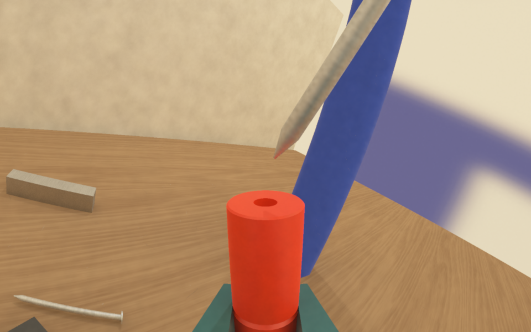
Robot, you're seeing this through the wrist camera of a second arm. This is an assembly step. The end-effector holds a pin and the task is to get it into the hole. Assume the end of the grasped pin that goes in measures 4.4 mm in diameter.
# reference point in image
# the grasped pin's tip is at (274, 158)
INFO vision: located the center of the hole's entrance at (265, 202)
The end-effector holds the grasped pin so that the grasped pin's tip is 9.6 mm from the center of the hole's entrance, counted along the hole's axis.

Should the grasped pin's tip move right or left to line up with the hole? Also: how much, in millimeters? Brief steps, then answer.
Tip at (274, 158), hole at (265, 202)
Gap along the axis ≈ 9.6 mm
Pushed straight in, it lands at (274, 199)
Its miss has a component of 8.7 px right
Scale that way ≈ 4.46 px/mm
Offset = 8.7 / 4.46 = 2.0 mm
Answer: left, 2.0 mm
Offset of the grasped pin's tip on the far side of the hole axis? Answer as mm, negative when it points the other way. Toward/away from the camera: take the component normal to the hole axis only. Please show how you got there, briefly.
Tip at (274, 158), hole at (265, 202)
Gap along the axis ≈ 9.6 mm
Pushed straight in, it lands at (274, 199)
Its miss has a component of 3.2 px away from the camera
Scale that way ≈ 1.57 px/mm
Offset = 3.2 / 1.57 = 2.0 mm
Answer: +2.0
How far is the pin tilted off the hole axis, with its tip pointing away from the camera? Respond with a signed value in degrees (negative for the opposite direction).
+16
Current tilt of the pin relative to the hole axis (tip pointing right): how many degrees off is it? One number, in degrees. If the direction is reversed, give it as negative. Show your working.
Tip at (274, 158)
30 mm back along its center line: (352, 38)
If it were straight, that would be at (274, 20)
The difference has a component of 72.4 px right
At about 4.93 px/mm, that's 72.4 / 4.93 = 14.7 mm
Its tail end leans asin(14.7 / 30) = 29° that way, so its tip points left
Answer: -29
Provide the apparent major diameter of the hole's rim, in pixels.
24 px
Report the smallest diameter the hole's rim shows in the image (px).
9 px
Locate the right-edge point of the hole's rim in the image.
(277, 202)
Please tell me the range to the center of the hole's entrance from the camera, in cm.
6.4 cm
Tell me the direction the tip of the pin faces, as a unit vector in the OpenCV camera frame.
[-0.48, 0.75, 0.45]
